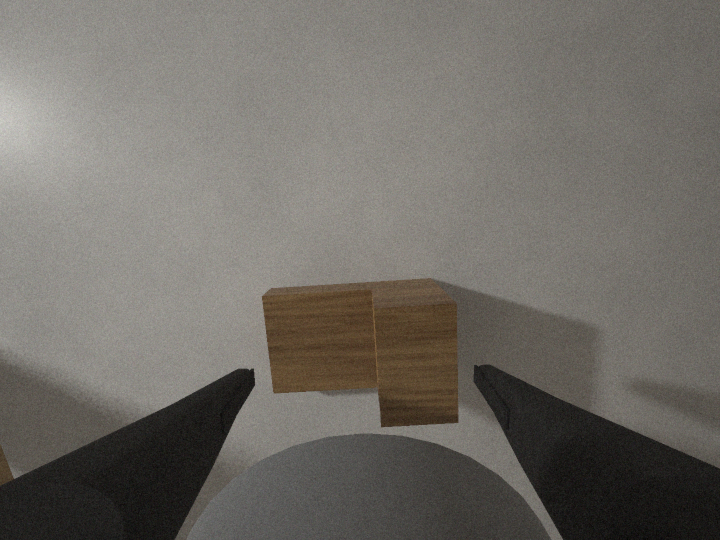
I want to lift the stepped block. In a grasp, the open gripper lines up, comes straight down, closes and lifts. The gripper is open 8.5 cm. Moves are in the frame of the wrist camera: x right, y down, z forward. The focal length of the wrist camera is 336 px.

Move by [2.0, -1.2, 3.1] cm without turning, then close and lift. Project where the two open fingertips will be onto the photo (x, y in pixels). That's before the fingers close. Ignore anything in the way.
[317, 330] and [493, 328]

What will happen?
It's held firmly, and lifts cleanly.

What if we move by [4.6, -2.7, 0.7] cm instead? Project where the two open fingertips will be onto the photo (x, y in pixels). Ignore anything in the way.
[372, 305] and [581, 302]

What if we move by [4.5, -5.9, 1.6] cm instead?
[368, 230] and [563, 227]

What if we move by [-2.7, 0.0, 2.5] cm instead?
[213, 359] and [396, 356]

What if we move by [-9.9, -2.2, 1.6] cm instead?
[40, 314] and [233, 310]
